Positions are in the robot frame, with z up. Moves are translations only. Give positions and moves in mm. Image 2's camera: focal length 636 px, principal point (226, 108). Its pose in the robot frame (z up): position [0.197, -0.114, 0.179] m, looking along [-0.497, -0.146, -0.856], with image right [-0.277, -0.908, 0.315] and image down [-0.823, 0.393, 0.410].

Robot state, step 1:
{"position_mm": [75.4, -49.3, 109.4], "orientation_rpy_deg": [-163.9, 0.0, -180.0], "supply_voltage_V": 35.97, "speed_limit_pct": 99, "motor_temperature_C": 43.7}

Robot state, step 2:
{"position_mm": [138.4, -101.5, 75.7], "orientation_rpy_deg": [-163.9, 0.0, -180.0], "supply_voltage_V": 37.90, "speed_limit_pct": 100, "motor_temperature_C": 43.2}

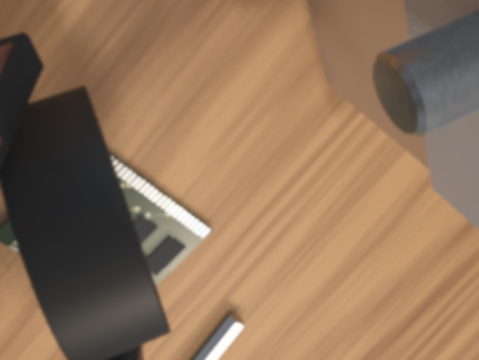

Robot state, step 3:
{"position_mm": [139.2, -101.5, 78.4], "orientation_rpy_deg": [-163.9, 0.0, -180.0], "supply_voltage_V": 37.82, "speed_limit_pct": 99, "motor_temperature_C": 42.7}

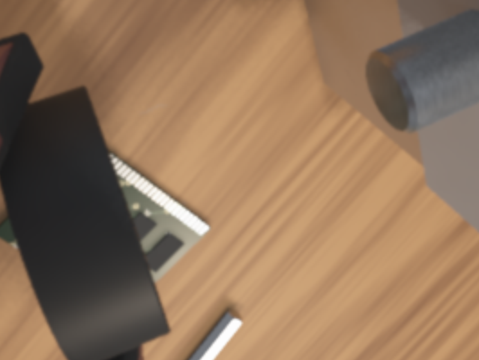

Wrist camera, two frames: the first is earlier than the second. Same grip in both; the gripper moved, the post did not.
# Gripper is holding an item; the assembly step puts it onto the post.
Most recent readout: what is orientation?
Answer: [-163.9, 0.0, -180.0]

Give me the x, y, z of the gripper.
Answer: [139.2, -101.5, 78.4]
